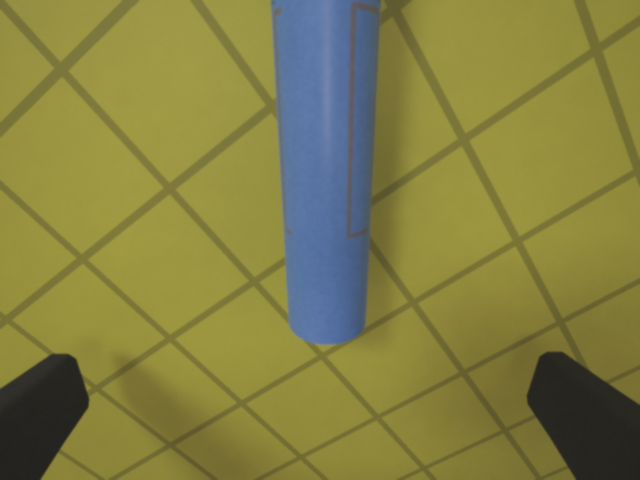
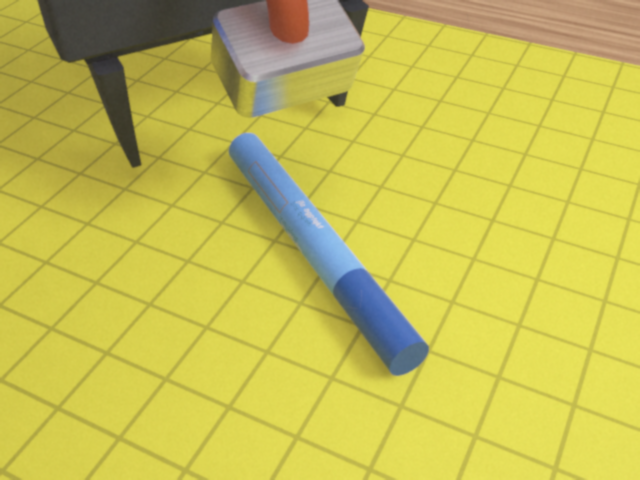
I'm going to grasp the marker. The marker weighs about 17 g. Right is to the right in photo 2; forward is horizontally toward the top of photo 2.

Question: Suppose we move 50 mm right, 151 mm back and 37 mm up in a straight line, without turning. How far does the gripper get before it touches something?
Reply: All the way
